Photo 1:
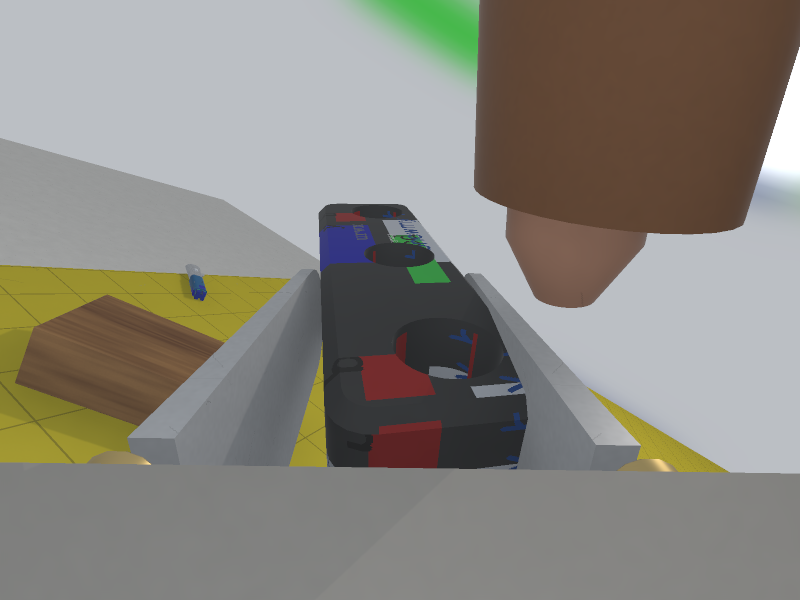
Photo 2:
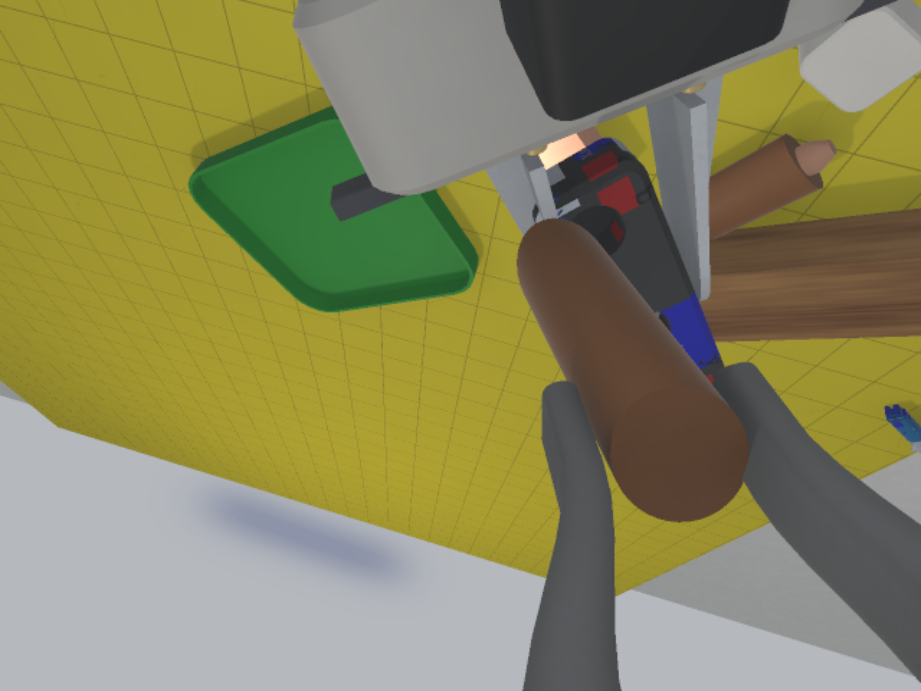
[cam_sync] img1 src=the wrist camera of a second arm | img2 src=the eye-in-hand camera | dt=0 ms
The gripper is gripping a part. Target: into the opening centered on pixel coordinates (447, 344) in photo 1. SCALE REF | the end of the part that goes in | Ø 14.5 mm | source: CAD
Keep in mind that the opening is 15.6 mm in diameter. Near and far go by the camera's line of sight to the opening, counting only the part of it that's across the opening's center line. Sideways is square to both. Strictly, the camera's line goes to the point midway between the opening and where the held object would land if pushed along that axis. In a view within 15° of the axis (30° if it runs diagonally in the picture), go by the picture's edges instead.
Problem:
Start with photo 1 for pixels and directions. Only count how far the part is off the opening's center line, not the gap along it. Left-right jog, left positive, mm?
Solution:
13.3 mm

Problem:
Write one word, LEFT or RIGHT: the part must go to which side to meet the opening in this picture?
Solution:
LEFT

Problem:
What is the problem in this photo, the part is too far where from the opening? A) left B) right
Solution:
B

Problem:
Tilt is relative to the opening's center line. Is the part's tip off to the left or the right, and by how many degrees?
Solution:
The right, 6°
